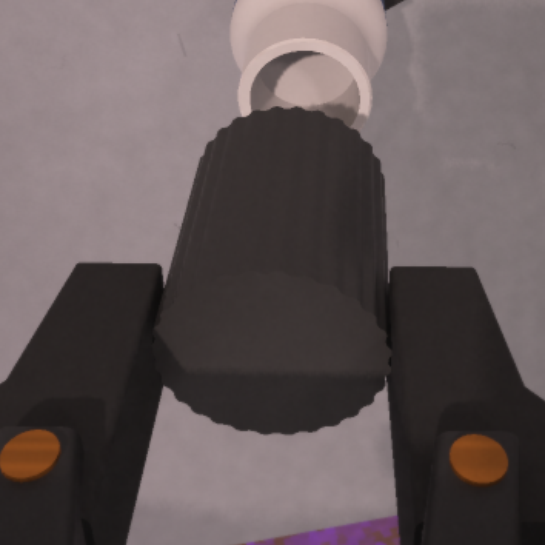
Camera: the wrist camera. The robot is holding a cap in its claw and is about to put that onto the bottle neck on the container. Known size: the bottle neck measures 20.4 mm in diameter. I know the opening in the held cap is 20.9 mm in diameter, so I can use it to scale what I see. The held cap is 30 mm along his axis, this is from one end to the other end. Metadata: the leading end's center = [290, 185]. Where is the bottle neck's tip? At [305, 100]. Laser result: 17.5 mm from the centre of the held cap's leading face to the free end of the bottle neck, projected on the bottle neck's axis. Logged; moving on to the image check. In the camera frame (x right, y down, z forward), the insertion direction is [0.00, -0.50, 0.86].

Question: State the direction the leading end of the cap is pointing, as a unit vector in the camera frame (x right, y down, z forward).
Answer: [0.03, -0.55, 0.84]
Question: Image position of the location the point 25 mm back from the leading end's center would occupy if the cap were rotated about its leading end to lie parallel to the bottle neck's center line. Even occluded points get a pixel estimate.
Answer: [280, 317]
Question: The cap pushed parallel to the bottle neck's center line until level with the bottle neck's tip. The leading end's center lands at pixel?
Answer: [295, 119]
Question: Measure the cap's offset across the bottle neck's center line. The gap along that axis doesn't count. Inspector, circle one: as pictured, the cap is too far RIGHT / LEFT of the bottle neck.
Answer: Left
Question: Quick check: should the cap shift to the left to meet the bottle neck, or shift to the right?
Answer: It should shift to the right.
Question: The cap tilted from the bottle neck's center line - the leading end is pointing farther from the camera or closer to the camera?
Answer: Closer
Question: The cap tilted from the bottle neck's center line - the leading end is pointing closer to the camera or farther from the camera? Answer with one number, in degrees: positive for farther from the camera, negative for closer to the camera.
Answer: -3
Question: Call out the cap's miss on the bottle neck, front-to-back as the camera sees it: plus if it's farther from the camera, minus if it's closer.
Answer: +3.4 mm
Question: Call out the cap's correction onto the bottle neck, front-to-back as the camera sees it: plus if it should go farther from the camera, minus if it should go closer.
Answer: -3.4 mm
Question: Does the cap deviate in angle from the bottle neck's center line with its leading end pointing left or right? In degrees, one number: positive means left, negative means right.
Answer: -1
